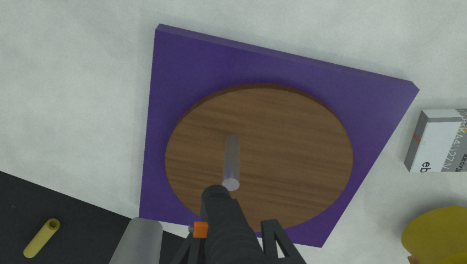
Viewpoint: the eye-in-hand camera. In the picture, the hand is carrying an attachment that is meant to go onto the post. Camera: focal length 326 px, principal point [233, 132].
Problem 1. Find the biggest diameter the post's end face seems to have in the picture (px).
17
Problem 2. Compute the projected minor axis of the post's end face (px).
13
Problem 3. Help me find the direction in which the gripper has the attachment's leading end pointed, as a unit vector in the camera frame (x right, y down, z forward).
[-0.20, -0.27, 0.94]
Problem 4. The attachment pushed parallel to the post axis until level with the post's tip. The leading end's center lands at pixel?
[216, 184]
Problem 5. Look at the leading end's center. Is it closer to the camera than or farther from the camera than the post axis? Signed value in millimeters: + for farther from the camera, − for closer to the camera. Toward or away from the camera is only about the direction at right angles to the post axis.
0.6
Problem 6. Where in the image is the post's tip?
[230, 184]
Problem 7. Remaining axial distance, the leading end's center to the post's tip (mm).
8.5 mm
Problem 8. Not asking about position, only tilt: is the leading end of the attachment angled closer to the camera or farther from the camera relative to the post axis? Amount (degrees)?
20 degrees farther
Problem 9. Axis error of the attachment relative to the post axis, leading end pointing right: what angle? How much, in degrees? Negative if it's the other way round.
-12
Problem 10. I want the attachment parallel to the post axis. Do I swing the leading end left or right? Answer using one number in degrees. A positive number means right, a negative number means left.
12
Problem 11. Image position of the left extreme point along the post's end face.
[222, 184]
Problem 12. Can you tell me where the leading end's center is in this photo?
[215, 197]
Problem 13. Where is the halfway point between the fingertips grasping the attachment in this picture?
[233, 229]
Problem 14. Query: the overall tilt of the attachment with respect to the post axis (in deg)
23
